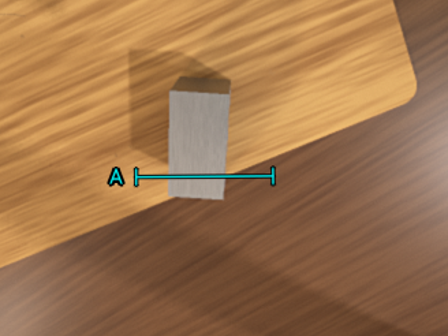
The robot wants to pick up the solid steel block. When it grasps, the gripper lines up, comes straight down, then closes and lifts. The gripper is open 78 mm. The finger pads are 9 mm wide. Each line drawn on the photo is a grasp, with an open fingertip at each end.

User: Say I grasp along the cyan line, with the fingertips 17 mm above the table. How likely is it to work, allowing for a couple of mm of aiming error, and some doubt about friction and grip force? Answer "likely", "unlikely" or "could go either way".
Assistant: likely
